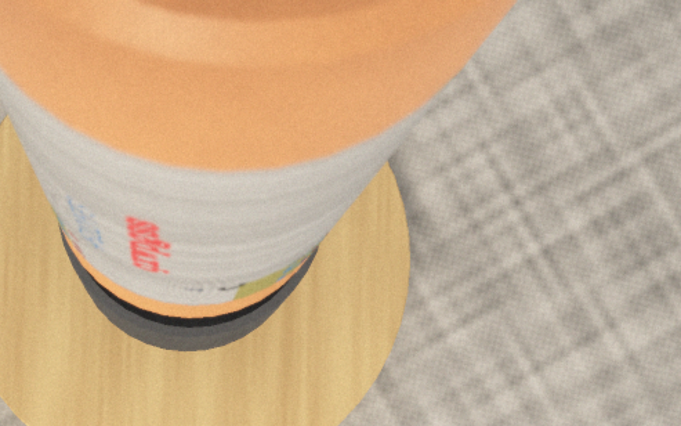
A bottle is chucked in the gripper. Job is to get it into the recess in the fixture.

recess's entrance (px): (191, 202)
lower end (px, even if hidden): (191, 181)
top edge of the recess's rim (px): (191, 78)
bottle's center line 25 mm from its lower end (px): (197, 138)
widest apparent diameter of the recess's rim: 250 px
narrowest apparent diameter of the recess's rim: 247 px
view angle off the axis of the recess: 15 deg
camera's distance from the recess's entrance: 22.6 cm
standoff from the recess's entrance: 43.5 mm
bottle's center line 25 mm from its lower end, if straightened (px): (195, 139)
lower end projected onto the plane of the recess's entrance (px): (186, 231)
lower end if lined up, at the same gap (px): (197, 145)

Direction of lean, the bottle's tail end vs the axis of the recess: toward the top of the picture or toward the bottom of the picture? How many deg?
0 deg

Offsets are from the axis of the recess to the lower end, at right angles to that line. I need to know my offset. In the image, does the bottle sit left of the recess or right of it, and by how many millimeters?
Left of it, 1.1 mm

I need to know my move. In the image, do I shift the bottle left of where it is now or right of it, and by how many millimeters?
Right of it, 1.1 mm

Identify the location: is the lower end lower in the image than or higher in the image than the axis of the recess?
lower
